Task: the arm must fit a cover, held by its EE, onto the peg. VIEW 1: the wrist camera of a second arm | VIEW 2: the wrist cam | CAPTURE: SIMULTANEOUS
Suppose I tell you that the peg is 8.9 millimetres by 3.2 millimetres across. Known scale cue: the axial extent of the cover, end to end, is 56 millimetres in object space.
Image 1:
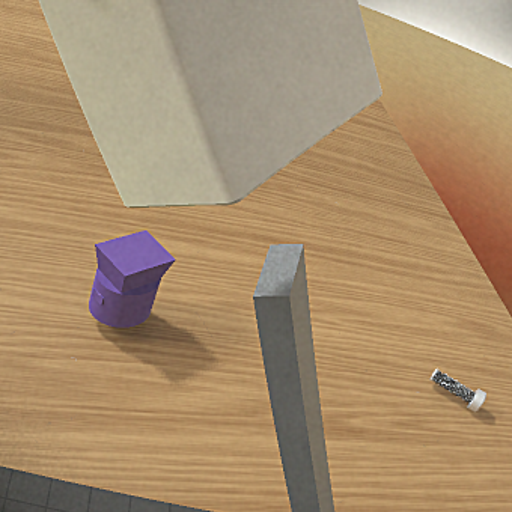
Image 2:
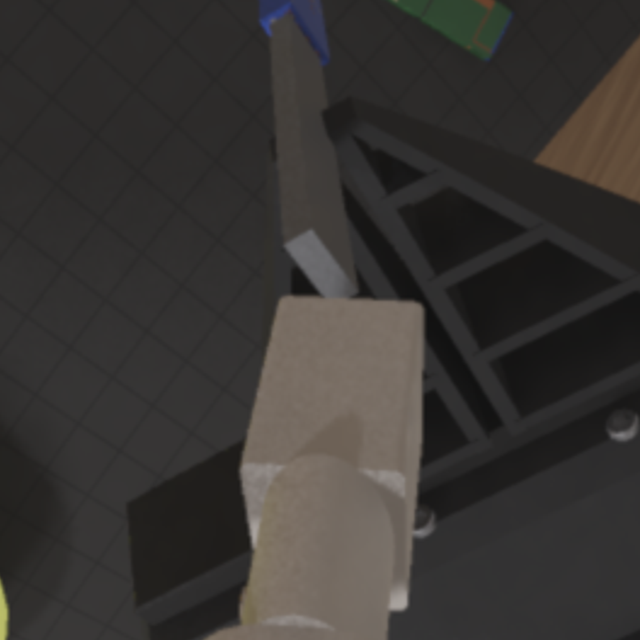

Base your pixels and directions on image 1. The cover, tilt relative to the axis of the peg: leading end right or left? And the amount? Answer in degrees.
13.5° right
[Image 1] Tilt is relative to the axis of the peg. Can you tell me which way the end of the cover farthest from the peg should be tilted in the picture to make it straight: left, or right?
Right
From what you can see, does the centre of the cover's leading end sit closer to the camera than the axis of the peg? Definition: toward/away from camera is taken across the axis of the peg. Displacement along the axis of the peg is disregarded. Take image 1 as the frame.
yes
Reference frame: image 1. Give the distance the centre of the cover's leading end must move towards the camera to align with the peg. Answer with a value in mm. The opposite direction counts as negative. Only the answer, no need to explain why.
-4
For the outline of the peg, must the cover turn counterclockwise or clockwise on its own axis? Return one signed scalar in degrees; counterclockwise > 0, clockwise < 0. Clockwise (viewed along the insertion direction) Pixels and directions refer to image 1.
29.7
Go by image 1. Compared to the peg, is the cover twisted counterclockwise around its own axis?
no
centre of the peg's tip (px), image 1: (279, 268)
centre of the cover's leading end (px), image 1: (256, 147)
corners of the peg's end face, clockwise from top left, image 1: (270, 244), (303, 243), (289, 295), (252, 296)
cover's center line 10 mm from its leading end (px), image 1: (214, 24)
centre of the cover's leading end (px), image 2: (354, 373)
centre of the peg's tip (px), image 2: (321, 269)
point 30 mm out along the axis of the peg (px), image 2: (350, 474)
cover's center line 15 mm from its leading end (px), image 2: (334, 499)
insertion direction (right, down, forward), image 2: [-0.23, -0.68, 0.69]
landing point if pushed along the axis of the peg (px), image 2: (341, 294)
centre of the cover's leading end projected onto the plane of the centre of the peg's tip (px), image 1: (273, 291)
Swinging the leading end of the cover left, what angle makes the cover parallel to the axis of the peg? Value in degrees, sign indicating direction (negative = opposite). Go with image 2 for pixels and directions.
12.7
